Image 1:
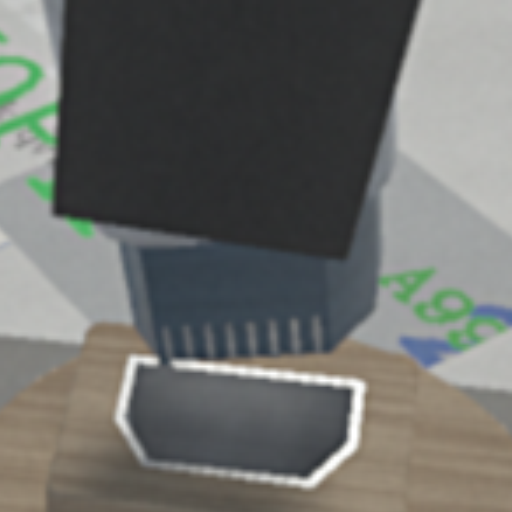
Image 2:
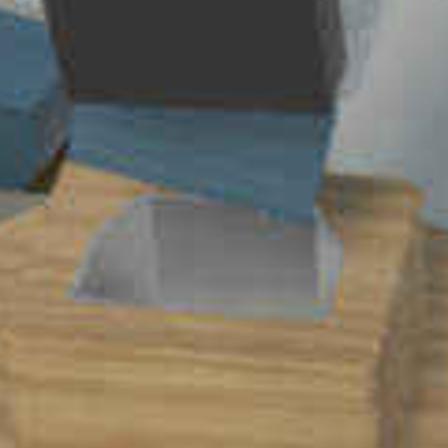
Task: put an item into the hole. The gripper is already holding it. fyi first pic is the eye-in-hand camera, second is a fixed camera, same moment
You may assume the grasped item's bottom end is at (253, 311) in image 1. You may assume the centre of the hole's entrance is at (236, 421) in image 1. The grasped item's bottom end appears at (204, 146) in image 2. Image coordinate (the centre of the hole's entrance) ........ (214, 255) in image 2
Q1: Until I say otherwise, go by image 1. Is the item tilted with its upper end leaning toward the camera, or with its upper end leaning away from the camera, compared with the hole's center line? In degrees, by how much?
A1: 0°

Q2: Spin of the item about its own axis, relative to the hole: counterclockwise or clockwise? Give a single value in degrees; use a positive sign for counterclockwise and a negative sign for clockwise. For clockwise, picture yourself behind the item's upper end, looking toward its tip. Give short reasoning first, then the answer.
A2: Across its tip, its midline runs from (137, 320) to (377, 302)
Matched to the hole, that would run from (137, 321) to (377, 301)
So it's rolled about 1° clockwise
So: -1
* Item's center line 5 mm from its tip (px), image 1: (248, 262)
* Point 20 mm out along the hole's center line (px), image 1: (265, 237)
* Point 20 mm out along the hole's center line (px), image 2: (198, 76)
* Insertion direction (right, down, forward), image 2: [0.02, 0.83, 0.56]
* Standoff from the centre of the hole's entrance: 12.5 mm
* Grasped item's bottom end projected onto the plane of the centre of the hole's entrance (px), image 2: (214, 255)
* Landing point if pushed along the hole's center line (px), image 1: (236, 420)
